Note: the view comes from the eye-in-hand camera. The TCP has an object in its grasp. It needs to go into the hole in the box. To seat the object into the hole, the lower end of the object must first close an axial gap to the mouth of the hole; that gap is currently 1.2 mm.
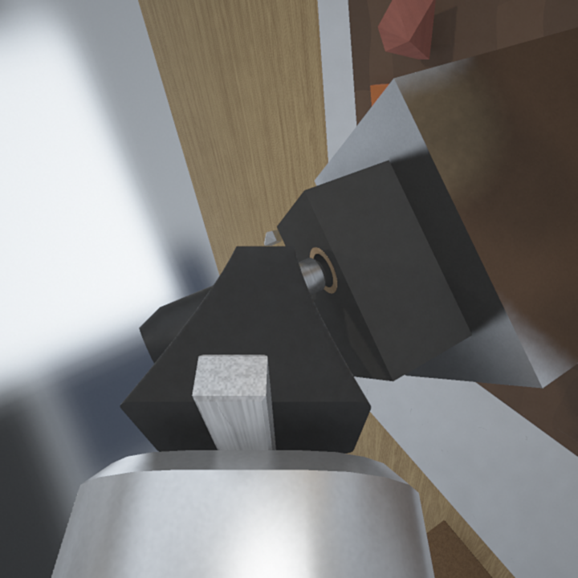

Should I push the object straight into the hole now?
Yes. It's lined up and straight, so push it straight in.
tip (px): (319, 272)
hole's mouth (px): (323, 270)
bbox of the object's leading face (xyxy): [313, 260, 326, 283]
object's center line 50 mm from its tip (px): (167, 338)
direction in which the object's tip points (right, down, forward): [0.87, -0.38, 0.31]
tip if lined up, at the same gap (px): (319, 272)
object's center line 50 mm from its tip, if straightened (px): (168, 339)
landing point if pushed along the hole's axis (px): (323, 270)
